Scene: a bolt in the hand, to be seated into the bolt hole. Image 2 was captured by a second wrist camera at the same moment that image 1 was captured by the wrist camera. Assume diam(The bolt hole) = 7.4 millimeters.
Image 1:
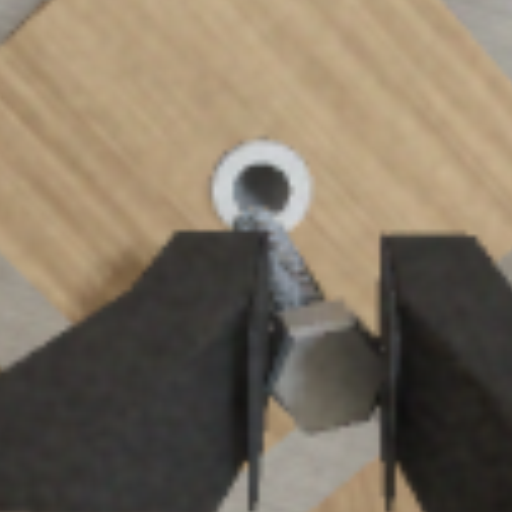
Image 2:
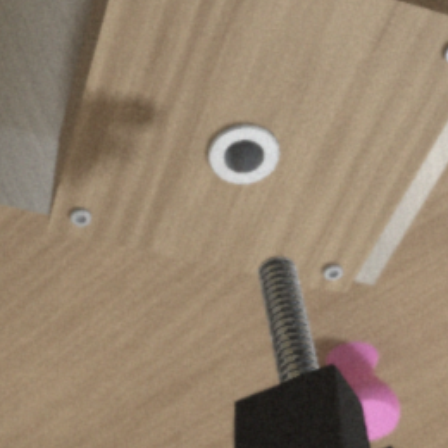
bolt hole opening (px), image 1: [261, 191]
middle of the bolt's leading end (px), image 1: [255, 233]
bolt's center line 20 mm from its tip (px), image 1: [284, 289]
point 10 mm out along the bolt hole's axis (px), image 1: [262, 211]
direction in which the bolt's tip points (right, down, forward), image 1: [-0.19, -0.30, 0.94]
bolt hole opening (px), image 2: [244, 156]
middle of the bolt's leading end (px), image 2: [276, 267]
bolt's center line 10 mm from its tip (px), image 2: [287, 319]
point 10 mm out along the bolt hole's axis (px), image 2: [248, 190]
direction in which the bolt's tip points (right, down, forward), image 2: [-0.10, -0.76, 0.65]
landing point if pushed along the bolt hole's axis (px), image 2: [258, 144]
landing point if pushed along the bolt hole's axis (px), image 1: [253, 164]
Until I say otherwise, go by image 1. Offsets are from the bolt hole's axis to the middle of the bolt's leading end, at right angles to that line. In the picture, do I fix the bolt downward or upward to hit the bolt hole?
Fix it downward in the picture.
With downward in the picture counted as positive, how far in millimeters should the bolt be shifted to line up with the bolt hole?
+3.5 mm
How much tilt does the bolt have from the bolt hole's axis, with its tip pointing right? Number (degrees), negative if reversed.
-7
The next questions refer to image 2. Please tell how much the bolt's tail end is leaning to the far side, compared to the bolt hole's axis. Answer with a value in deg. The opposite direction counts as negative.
7
